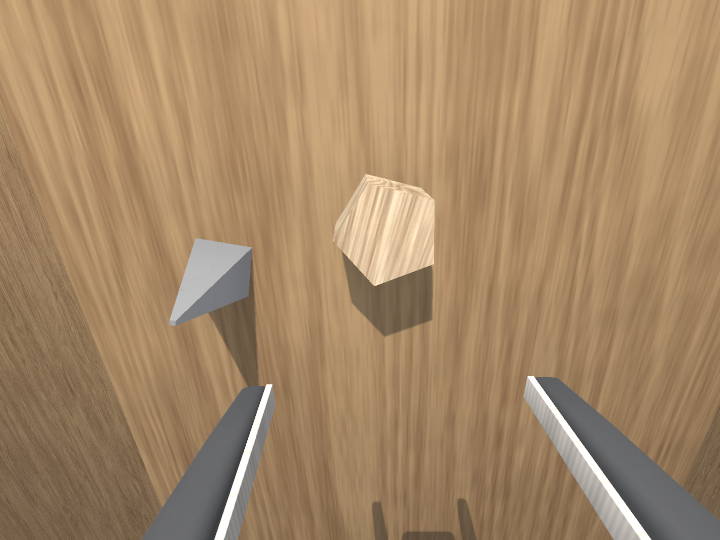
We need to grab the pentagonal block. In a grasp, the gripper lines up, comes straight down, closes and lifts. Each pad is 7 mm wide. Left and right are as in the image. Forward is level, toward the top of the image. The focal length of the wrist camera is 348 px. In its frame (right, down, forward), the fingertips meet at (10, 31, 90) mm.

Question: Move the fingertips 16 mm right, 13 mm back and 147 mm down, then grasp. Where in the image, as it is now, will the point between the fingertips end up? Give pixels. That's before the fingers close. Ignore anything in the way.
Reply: (395, 250)

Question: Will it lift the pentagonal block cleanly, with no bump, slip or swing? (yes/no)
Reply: yes
